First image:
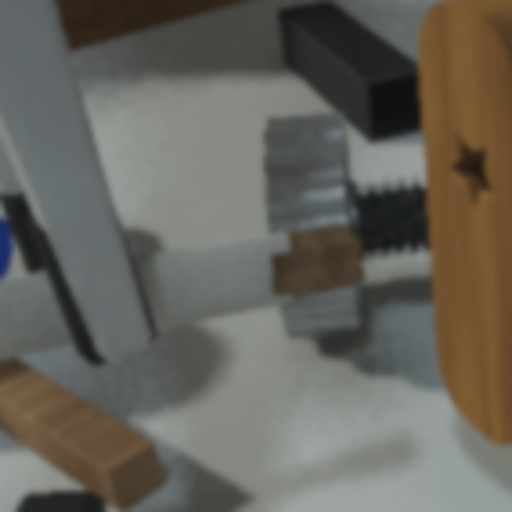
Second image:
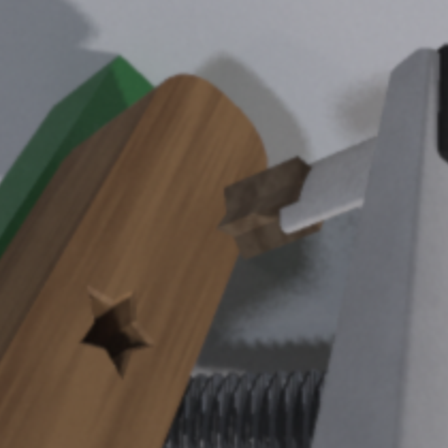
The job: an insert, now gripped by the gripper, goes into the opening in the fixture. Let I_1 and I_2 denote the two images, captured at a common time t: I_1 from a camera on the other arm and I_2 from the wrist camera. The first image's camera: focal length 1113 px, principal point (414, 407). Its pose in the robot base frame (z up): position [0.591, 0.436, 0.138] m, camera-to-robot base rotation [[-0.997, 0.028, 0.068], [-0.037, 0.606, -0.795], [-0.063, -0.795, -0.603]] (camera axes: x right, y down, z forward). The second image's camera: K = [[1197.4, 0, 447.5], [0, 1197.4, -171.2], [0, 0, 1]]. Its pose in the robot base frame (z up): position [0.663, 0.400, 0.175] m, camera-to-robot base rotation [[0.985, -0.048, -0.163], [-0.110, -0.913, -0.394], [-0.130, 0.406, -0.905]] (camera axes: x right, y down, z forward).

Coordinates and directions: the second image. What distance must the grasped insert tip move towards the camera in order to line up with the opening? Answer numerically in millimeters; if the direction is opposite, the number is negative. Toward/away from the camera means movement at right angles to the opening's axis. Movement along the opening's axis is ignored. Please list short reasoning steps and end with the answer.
The second image: tip at (240, 221), opening at (116, 327)
The first image: tip at (353, 256), opening at (471, 173)
Let g be the gap along the axis, d the offset away from the second image's camera, and s the offset downward in the second image
s ≈ -2.5 mm
In the second image it looks 18.7 mm out along the axis: 0.7 g + 0.72 d + 0.01 s = 18.7
In the first image it looks 5.5 mm across the axis (down is positive): 0.57 d - 0.82 s = 5.5
Solving: g = 20.5 mm, d = 6.1 mm
So: +6.1

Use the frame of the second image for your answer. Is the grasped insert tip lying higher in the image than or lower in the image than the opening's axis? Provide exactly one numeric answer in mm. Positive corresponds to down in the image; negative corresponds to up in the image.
-2.5

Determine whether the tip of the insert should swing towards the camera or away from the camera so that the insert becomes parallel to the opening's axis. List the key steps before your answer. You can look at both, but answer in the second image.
If it were straight, the insert would be seen about 51° from end-on
It's seen about 48° from end-on
Its back end leans 51 - 48 = 3° towards the camera, so its tip points away from the camera
So: Towards

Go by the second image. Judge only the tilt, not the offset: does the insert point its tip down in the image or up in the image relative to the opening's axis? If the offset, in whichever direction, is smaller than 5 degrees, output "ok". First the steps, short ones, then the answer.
Tip at (240, 221)
20 mm back along its center line: (358, 173)
If it were straight, that would be at (351, 147)
The difference has a component of 25.7 px down in the image
At about 8.41 px/mm, that's 25.7 / 8.41 = 3.1 mm
Its back end leans asin(3.1 / 20) = 9° that way, so its tip points up in the image
So: Up

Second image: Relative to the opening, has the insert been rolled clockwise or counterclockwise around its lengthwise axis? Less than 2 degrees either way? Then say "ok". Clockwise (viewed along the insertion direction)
ok
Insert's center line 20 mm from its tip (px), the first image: (218, 280)
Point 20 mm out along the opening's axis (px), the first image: (354, 214)
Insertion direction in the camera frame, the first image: [0.83, -0.37, 0.41]
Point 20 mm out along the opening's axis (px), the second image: (220, 259)
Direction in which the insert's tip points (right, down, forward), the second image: [-0.79, 0.43, 0.44]
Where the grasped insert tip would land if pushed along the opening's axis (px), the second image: (136, 291)
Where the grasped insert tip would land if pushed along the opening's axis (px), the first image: (471, 212)

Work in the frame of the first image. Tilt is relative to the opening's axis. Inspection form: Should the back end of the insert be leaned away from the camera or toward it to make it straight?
The back end should be leaned 2° toward the camera.
